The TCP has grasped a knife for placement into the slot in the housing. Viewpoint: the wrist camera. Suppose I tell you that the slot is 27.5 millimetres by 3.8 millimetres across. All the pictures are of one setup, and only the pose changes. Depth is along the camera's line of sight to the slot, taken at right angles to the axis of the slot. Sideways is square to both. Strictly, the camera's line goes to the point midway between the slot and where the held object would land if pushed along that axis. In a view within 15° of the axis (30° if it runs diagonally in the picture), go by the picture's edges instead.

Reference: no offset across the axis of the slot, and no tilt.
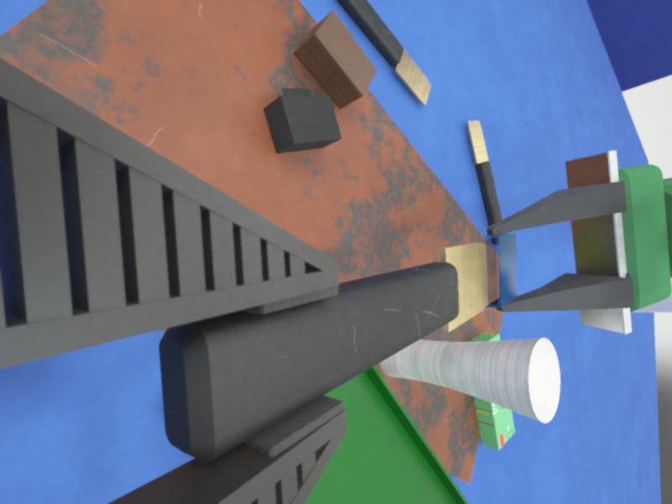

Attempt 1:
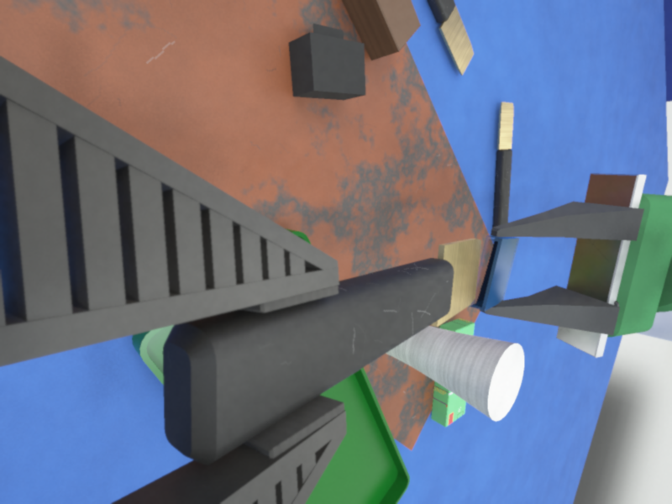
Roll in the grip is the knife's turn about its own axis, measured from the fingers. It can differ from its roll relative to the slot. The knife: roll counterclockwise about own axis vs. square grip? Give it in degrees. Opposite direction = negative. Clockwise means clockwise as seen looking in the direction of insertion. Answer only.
-8.0

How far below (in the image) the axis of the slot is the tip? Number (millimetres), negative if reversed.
-3

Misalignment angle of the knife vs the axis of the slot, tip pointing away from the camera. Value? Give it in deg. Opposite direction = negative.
1.0

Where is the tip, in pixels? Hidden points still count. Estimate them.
(477, 269)

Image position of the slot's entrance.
(485, 273)

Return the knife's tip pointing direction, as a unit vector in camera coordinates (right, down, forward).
[0.60, -0.09, 0.80]
